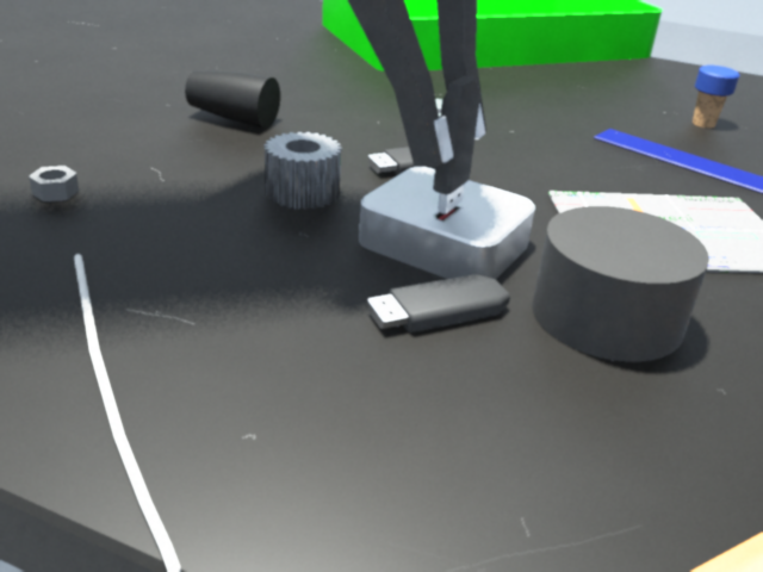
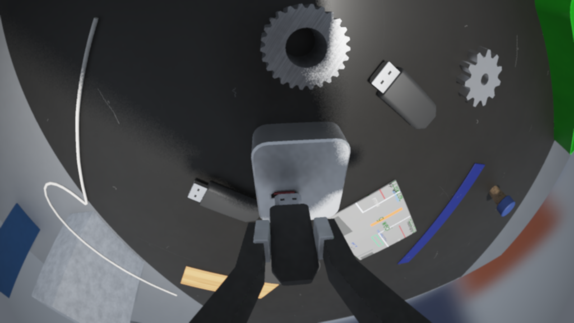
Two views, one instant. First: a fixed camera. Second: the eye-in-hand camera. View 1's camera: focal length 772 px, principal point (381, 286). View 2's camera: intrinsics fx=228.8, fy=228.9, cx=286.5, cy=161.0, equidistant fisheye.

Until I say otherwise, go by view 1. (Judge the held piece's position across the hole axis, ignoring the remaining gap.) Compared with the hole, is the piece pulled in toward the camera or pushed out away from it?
Pushed out
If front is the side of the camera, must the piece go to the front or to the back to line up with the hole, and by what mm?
To the front, 1.6 mm.
